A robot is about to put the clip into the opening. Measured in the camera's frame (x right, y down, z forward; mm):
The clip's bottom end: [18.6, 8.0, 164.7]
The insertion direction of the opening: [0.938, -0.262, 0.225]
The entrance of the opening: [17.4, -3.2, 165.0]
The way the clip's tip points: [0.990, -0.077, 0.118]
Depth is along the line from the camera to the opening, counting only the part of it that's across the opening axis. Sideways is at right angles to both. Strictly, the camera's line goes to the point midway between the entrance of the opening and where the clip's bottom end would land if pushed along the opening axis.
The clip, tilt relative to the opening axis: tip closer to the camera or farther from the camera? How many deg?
closer, 6°
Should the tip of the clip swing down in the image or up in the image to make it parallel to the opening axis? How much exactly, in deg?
up, 11°
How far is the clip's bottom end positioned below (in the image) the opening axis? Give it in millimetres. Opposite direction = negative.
11.0
